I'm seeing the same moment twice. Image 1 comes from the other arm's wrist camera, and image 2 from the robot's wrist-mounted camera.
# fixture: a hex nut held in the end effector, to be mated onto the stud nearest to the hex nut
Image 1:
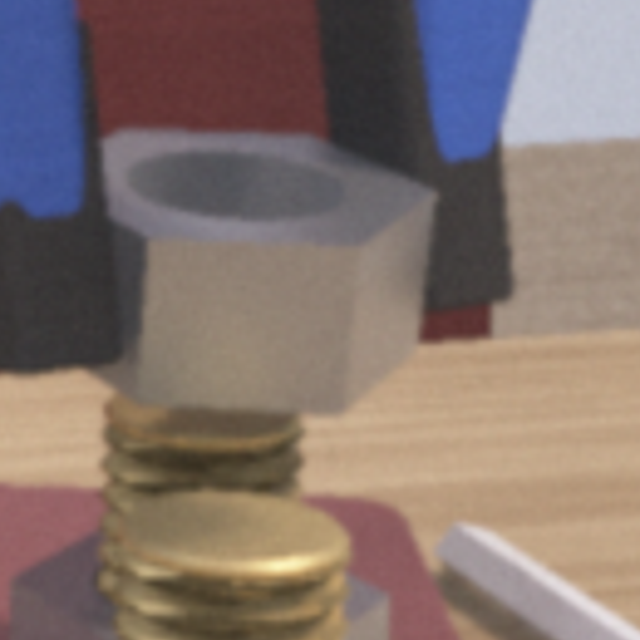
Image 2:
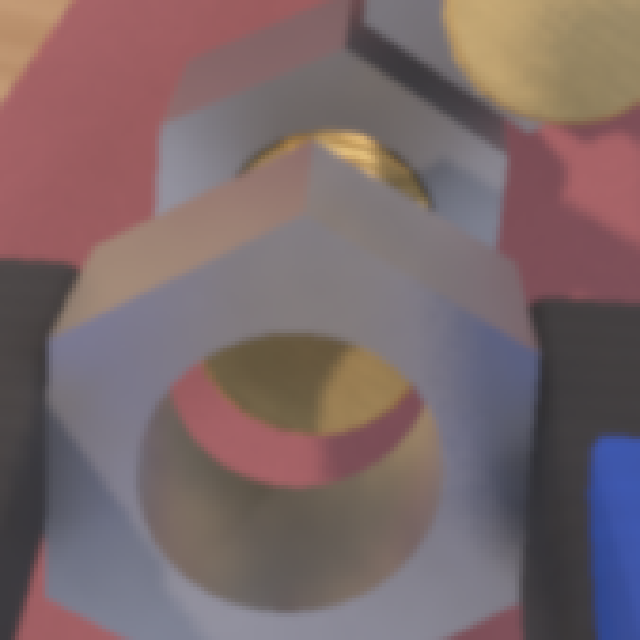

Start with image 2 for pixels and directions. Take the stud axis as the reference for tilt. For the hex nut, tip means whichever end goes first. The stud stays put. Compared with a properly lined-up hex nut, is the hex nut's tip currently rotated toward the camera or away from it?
The tip is rotated 7° away from the camera.
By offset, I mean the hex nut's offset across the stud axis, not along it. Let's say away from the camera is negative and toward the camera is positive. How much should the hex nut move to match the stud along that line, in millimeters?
-1.4 mm
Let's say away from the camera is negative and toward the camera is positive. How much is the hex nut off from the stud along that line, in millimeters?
+1.4 mm
